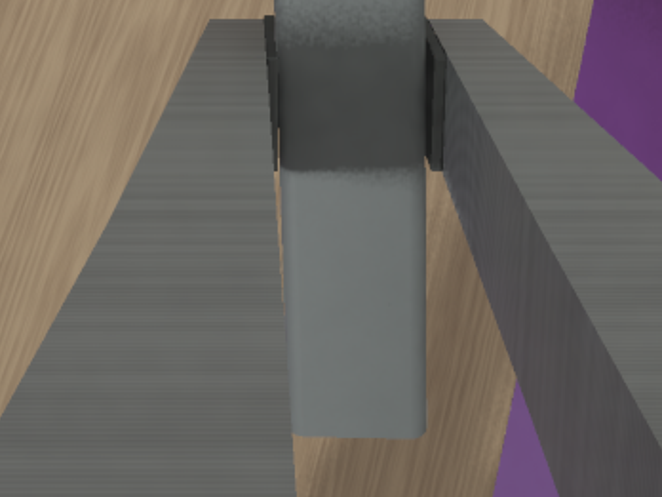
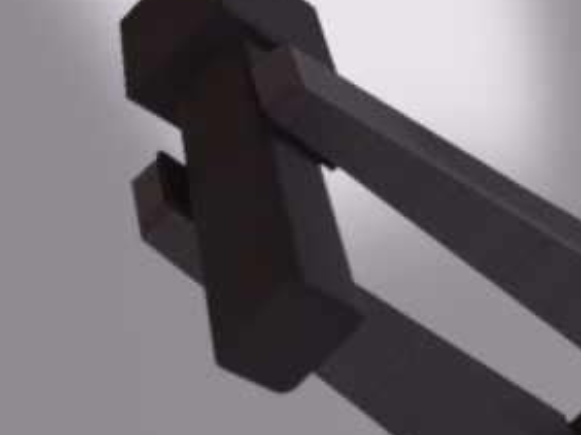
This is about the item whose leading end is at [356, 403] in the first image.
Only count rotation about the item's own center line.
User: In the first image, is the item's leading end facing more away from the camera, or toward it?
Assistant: away
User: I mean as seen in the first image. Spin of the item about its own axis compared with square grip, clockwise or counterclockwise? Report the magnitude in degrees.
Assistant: clockwise, 4.2 degrees
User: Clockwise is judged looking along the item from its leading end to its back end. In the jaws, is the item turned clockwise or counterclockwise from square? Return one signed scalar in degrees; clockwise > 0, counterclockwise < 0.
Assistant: -4.2
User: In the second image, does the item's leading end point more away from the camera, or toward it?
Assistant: toward
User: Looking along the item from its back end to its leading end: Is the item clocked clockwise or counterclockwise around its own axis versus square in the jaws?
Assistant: clockwise
